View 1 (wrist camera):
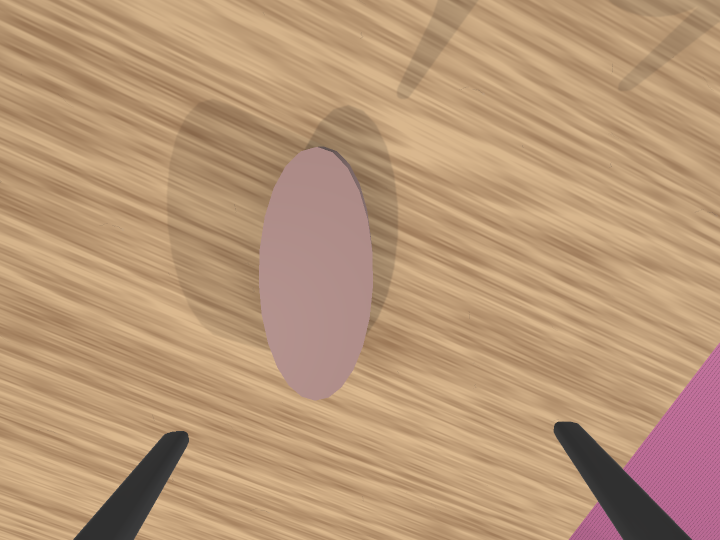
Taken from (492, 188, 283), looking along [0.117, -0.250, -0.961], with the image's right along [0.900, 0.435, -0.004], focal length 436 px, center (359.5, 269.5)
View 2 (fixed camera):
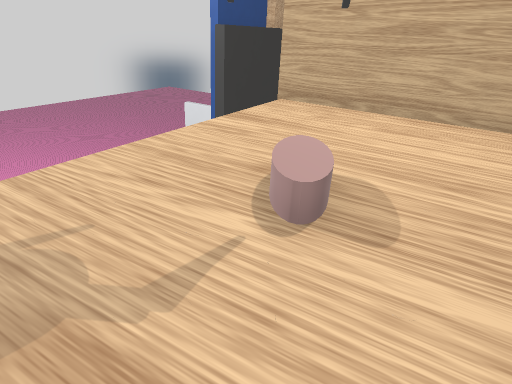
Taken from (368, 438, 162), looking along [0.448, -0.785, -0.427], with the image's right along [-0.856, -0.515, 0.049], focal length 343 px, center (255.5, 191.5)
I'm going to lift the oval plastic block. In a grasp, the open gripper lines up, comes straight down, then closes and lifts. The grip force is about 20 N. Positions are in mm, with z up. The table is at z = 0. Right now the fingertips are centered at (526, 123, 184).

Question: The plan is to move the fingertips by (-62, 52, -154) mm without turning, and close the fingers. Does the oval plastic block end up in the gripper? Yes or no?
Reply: No

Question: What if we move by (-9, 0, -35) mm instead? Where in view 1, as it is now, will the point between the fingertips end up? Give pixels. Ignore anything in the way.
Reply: (344, 357)

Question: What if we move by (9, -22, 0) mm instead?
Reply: (362, 505)
